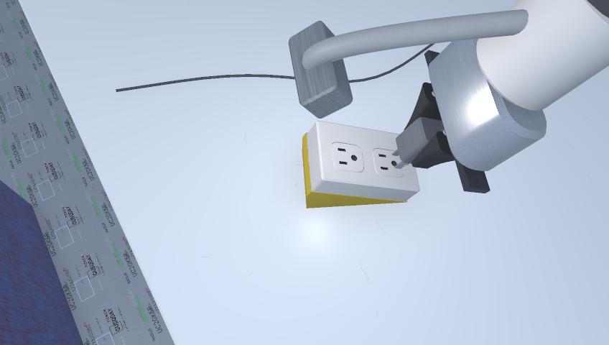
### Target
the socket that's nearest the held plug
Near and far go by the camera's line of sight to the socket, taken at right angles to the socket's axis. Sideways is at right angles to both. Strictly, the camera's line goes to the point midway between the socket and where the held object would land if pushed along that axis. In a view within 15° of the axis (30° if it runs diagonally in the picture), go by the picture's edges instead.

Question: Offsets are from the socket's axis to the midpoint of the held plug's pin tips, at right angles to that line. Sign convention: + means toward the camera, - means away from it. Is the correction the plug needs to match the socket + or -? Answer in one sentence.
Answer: The correction is +.
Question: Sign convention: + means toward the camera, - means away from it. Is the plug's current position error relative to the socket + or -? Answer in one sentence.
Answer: The error is -.
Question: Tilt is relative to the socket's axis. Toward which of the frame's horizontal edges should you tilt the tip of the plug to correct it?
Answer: Toward the bottom edge
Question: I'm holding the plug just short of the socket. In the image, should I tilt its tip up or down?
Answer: Down
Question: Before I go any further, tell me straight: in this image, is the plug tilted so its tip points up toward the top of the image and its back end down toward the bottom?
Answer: Yes
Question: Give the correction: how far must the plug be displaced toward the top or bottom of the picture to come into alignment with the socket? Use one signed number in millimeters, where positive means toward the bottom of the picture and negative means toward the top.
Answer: -6.8 mm
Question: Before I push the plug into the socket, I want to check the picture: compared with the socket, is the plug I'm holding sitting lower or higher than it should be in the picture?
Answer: lower
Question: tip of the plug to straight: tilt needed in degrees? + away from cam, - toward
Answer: +2°
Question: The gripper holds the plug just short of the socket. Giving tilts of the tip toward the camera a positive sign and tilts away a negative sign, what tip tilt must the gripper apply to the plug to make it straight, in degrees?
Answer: -2°
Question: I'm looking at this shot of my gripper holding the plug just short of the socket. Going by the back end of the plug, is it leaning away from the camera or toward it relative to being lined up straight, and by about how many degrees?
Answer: Away from the camera, 2°
